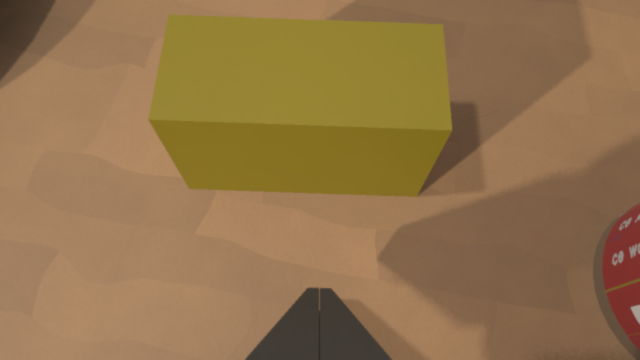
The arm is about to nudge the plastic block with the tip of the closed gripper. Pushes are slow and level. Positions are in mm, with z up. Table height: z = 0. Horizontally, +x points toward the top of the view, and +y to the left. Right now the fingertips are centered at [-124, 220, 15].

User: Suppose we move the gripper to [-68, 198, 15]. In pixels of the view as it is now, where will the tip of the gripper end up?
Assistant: [393, 99]

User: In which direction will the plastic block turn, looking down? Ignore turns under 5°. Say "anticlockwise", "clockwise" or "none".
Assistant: anticlockwise

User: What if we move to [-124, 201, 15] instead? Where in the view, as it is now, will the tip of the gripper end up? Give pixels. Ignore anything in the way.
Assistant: [397, 295]
